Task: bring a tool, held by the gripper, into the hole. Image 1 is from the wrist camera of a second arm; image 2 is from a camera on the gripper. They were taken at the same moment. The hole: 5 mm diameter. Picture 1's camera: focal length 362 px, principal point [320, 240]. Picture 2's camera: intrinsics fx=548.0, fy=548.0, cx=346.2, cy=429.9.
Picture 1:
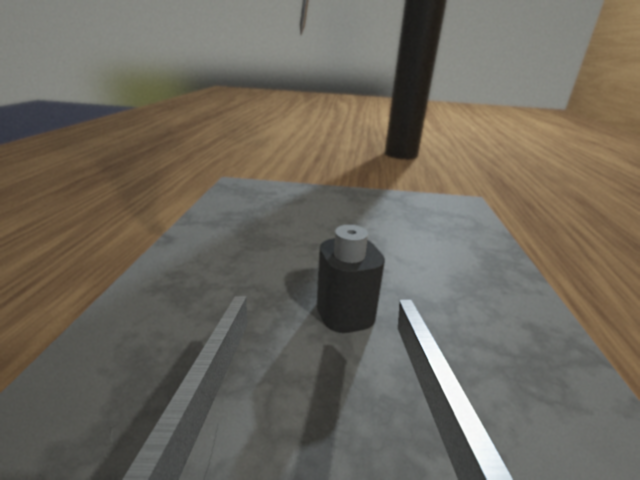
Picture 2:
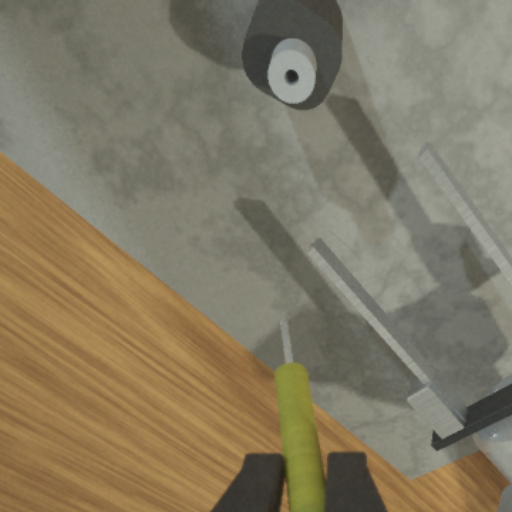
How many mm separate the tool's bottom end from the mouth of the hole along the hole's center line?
85.0 mm
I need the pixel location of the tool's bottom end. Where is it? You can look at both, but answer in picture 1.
[300, 36]
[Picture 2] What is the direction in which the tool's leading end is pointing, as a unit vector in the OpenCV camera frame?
[-0.16, -0.73, 0.66]
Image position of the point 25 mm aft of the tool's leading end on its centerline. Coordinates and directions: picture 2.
[290, 371]
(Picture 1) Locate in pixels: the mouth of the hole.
[351, 232]
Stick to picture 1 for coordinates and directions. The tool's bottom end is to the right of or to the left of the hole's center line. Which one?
left
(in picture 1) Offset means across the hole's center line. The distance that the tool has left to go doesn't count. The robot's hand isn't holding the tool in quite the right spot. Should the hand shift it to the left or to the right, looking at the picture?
It should shift it to the right.
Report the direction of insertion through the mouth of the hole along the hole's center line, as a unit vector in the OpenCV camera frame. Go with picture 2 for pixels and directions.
[0.00, -0.76, 0.65]
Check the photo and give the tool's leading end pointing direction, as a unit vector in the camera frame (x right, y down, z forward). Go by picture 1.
[-0.18, 0.81, 0.55]
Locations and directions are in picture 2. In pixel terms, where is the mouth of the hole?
[291, 77]
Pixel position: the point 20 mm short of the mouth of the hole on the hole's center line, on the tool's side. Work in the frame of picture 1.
[355, 195]
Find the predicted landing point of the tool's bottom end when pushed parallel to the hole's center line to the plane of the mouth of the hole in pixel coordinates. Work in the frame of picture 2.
[298, 183]
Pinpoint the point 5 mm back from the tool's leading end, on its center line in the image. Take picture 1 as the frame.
[303, 18]
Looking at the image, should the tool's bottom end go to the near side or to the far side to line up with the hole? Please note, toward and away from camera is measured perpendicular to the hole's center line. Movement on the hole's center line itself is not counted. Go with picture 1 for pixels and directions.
far side
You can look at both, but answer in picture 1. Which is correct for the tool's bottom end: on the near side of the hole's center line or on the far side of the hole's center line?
near side
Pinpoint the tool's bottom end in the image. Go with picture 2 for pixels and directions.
[282, 316]
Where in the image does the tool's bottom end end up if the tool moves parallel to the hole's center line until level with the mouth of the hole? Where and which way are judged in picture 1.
[297, 257]
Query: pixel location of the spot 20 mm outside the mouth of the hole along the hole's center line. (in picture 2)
[287, 98]
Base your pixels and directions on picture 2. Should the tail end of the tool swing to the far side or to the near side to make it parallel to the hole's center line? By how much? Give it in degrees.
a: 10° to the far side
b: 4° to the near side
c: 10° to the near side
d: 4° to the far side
d
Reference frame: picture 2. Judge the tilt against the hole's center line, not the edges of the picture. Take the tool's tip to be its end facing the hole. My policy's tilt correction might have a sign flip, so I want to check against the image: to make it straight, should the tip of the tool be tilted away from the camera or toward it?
The tip should be tilted toward the camera.
